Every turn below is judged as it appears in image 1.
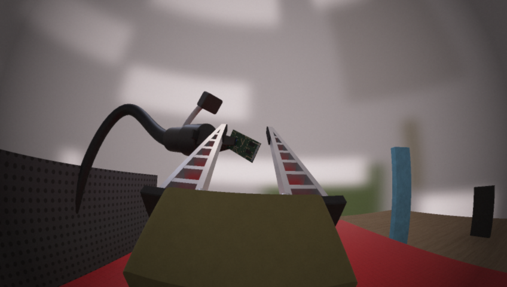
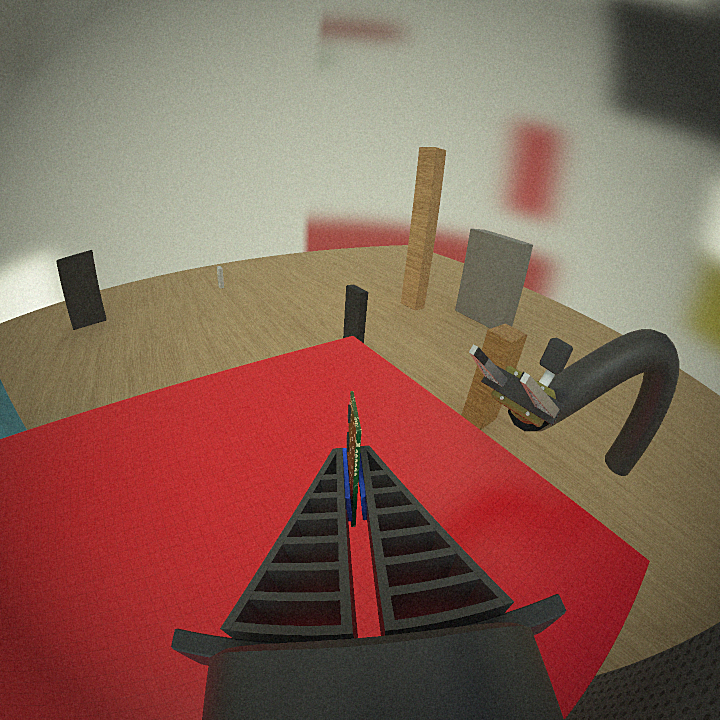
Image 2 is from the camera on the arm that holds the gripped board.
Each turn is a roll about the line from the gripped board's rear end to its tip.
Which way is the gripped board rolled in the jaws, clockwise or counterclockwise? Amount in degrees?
counterclockwise, 7.3°
